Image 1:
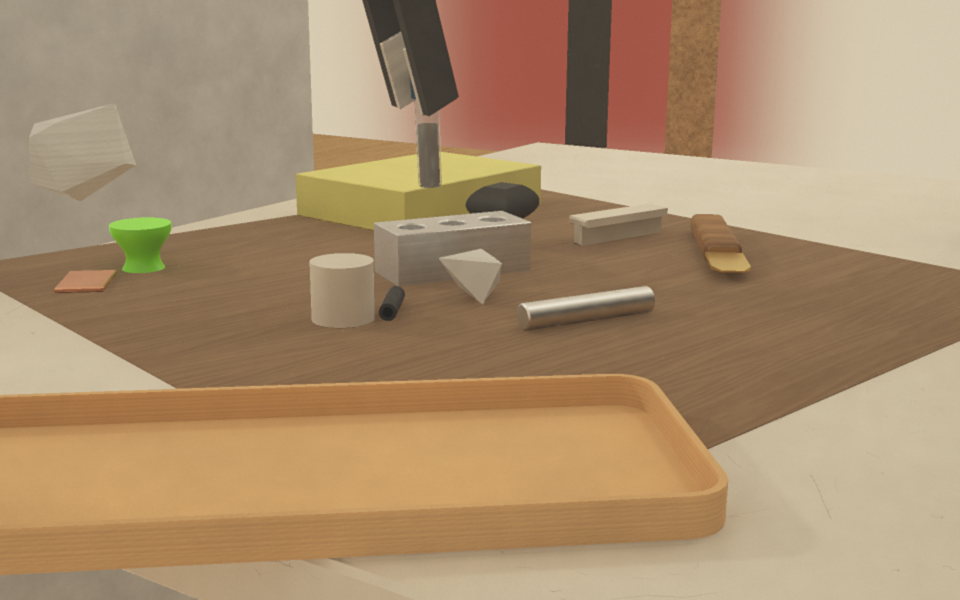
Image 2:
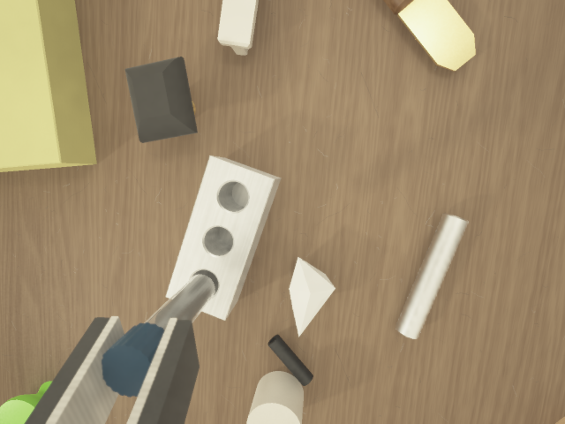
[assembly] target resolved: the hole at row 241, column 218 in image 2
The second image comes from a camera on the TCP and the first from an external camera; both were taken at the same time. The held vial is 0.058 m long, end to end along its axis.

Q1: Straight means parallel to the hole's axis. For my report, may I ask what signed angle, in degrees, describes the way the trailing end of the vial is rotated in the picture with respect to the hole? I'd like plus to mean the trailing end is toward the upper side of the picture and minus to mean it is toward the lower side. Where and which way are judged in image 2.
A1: -3°
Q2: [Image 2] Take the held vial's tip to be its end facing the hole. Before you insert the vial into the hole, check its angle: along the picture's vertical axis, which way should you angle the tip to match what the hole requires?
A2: Down
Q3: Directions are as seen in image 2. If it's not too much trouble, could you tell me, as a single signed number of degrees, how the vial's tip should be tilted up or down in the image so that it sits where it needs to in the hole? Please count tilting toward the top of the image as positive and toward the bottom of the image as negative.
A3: -3°
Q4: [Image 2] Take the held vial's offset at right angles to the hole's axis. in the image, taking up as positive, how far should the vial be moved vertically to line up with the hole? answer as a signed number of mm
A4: +16 mm
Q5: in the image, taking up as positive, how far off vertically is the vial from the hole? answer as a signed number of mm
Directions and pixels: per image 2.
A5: -16 mm
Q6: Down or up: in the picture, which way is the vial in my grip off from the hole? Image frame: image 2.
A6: down
